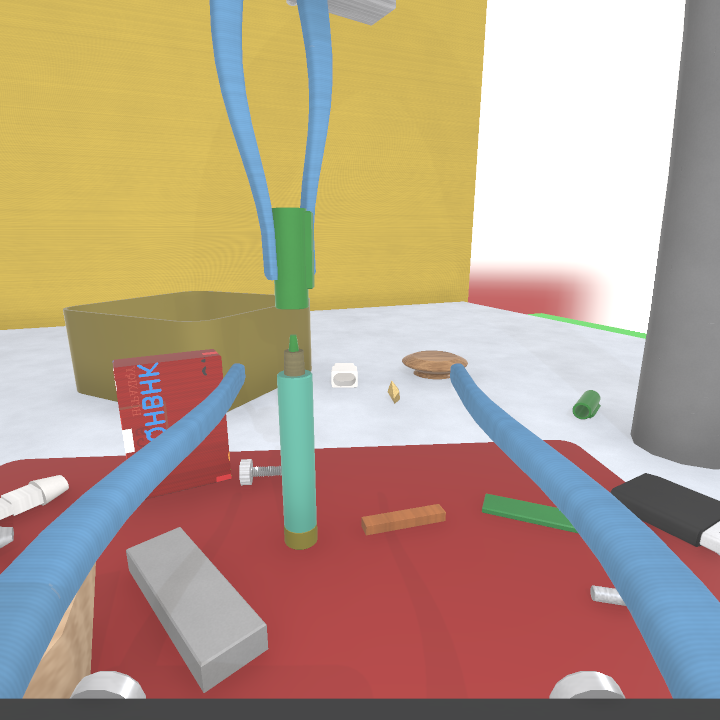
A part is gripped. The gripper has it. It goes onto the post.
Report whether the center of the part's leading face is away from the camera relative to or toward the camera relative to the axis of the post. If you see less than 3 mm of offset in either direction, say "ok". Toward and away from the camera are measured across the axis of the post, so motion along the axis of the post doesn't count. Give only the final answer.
ok

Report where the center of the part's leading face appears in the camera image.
[292, 307]

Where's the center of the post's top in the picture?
[293, 335]

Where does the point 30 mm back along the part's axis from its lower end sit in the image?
[289, 229]

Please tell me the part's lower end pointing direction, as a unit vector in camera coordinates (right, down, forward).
[0.00, 0.97, 0.26]

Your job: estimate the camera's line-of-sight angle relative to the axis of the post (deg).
78°

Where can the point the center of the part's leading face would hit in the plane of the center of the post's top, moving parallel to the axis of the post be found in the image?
[293, 334]

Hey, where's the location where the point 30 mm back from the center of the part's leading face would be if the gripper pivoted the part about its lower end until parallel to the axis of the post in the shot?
[289, 229]
